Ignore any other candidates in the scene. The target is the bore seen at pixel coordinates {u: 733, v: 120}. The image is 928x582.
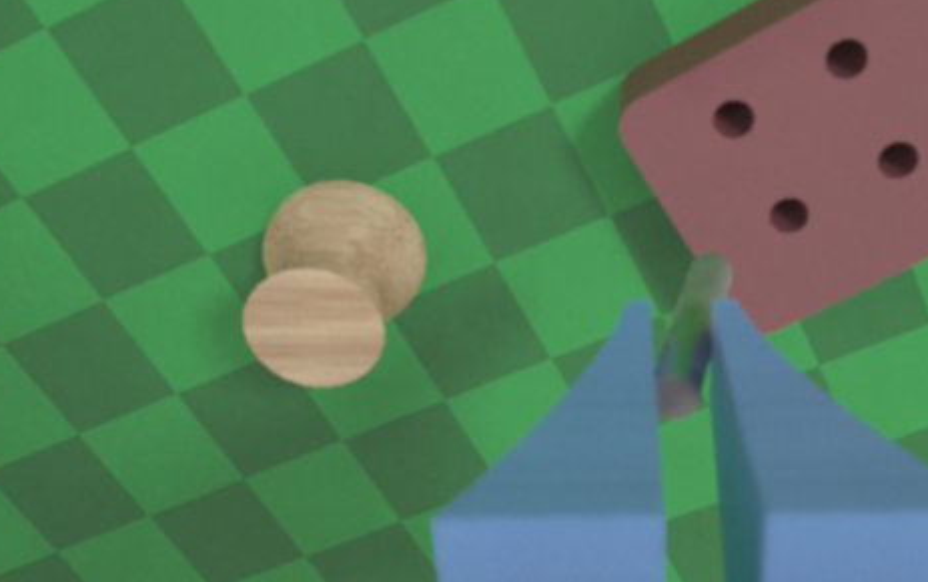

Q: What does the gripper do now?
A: Swing the held pin's rear end 10.7° to the right and 5.1° further from the camera, pivoting on its tip. Shift the held pin 6.6 mm to the right and 5.1 mm nearer to the camera. Then slide it straight in.
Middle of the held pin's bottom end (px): x=711, y=271
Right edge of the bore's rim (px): x=754, y=116
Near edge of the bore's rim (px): x=730, y=100
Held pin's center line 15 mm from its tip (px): x=694, y=328
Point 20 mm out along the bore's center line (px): x=746, y=176
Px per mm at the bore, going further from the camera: 6.2
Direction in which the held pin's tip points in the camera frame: [0.18, -0.44, 0.88]
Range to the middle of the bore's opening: 17.8 cm
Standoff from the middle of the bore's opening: 34.9 mm
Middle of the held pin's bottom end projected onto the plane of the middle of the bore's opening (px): x=696, y=158
